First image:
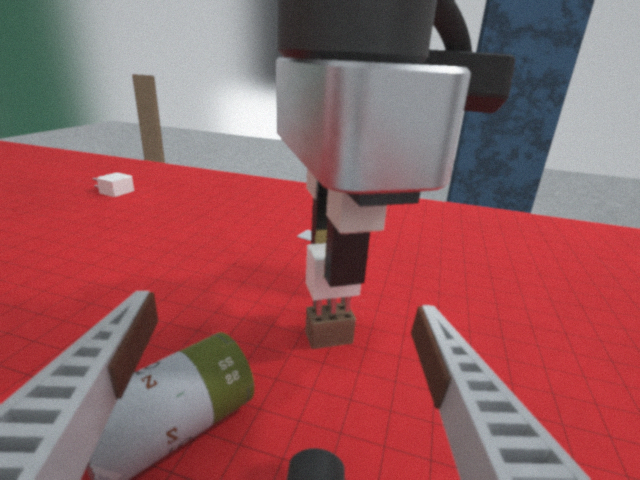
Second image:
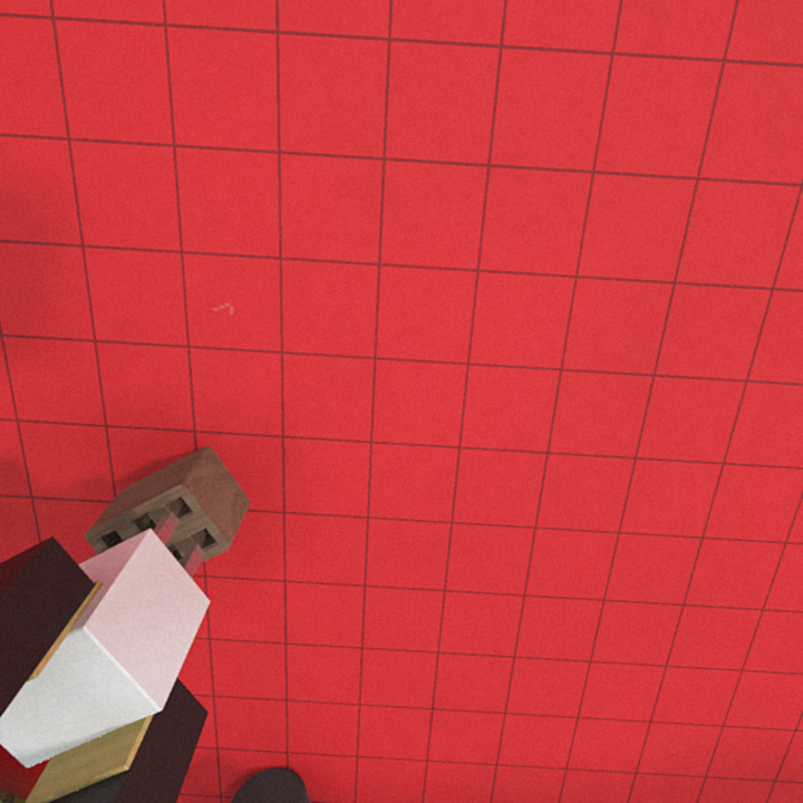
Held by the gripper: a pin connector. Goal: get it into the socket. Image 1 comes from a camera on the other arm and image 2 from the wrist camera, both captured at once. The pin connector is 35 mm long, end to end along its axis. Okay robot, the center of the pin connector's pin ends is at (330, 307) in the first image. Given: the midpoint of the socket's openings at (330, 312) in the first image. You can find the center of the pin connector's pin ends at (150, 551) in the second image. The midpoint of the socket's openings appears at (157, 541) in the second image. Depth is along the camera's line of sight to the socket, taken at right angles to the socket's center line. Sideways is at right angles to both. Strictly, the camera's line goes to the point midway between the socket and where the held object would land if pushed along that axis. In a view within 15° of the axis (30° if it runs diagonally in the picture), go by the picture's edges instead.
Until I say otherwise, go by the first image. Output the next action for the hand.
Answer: It's lined up and straight, so guide it straight in.
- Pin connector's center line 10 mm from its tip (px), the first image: (331, 292)
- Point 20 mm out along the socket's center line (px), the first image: (333, 281)
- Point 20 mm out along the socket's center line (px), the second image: (112, 611)
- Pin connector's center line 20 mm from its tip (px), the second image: (102, 625)
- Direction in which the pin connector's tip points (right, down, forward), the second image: [0.02, -0.38, 0.93]
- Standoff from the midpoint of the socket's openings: 3.3 mm
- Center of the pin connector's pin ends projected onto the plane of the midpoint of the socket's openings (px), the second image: (156, 541)
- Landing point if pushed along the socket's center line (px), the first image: (330, 312)
